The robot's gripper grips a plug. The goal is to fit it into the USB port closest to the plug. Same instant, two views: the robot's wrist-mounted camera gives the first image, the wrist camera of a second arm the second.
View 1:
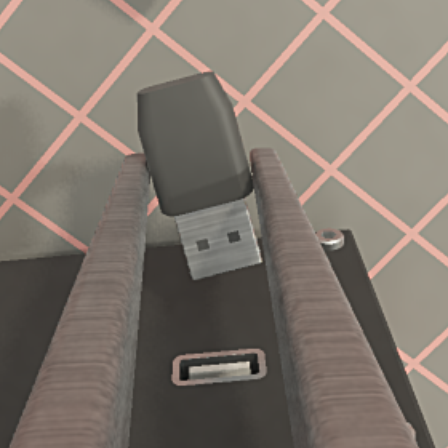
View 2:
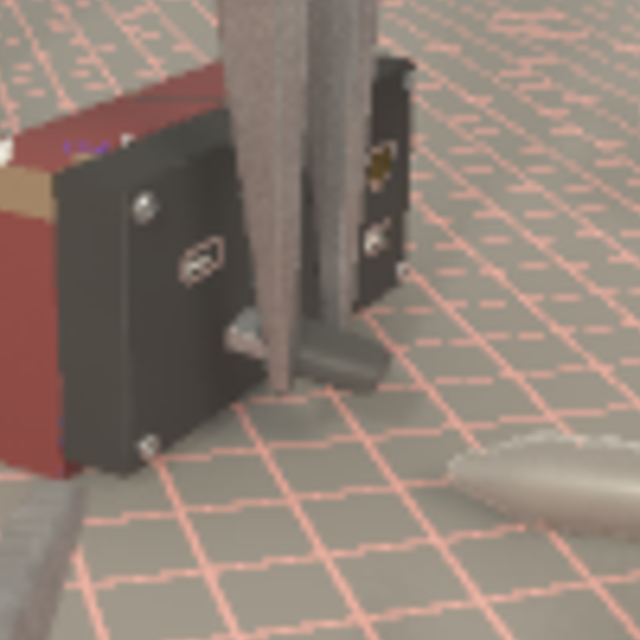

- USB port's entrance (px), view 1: [219, 366]
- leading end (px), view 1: [227, 267]
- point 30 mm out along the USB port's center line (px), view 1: [199, 194]
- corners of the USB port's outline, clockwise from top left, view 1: [179, 359], [257, 352], [260, 374], [178, 381]
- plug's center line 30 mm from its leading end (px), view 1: [179, 97]
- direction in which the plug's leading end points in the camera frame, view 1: [0.26, 0.96, 0.15]
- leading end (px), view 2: [236, 326]
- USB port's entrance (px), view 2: [202, 260]
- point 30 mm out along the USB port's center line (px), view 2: [327, 287]
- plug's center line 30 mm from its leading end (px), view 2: [370, 368]
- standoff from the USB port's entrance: 10.1 mm
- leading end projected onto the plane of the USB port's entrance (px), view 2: [195, 317]
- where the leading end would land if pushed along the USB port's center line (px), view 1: [232, 318]
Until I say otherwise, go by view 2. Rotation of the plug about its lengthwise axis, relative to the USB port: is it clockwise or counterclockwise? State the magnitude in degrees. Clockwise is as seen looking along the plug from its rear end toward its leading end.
counterclockwise, 1°
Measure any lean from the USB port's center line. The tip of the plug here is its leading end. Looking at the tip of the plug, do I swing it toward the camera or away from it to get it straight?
Away
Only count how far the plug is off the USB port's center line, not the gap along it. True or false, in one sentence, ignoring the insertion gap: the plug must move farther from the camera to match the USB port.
False, it must not move farther from the camera.
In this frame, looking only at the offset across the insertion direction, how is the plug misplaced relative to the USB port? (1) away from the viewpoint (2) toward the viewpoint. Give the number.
1
